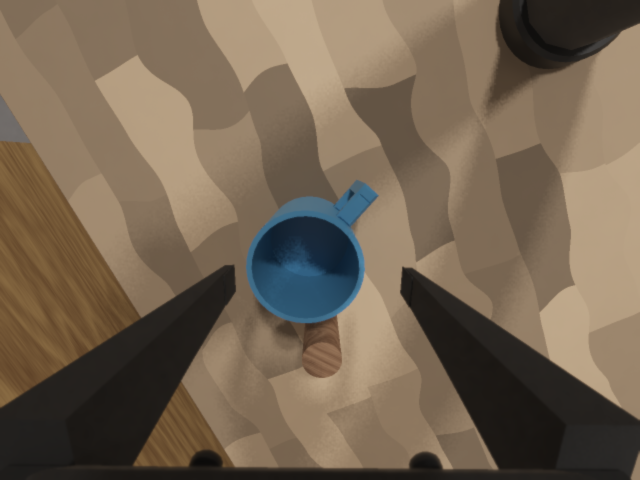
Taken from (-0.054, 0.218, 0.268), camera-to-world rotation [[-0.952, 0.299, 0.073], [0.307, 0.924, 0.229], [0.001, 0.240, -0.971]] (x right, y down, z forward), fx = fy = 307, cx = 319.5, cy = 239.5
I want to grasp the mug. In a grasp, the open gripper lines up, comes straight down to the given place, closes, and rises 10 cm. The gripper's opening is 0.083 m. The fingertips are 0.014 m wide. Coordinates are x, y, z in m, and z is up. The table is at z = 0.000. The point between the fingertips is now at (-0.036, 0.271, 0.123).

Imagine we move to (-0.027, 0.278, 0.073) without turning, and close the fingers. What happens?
It's held firmly, and lifts cleanly.
